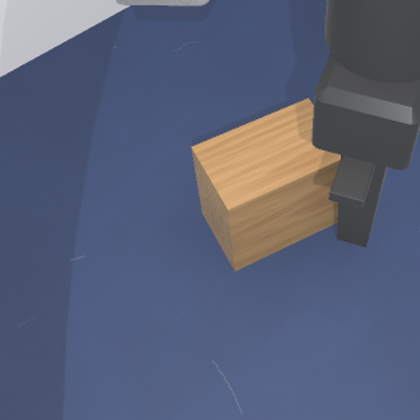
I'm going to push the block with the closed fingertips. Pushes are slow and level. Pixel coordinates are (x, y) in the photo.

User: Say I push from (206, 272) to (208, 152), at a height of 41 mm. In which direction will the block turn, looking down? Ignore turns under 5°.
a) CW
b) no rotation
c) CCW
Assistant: a
